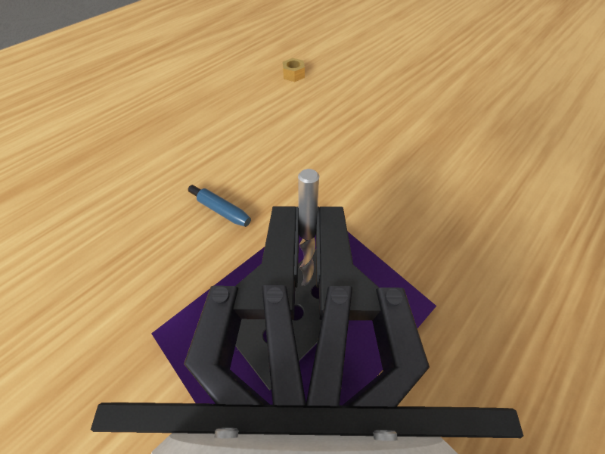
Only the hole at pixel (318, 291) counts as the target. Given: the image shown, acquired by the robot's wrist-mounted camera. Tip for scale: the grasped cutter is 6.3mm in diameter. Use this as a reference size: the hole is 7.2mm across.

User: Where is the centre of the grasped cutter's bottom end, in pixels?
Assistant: (306, 281)
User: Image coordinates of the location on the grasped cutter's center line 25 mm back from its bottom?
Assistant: (307, 249)
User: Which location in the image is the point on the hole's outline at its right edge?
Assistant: (326, 291)
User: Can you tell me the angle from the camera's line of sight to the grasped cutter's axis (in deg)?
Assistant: 30°
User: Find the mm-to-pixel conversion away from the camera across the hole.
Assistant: 2.0
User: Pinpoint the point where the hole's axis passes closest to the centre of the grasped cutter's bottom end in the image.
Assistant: (319, 283)
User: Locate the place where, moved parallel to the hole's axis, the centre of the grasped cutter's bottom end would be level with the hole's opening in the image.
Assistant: (306, 289)
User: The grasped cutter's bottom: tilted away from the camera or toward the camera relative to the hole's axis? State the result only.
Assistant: Toward
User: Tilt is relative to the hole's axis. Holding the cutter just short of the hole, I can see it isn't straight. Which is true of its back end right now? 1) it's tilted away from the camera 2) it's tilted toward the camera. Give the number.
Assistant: 1
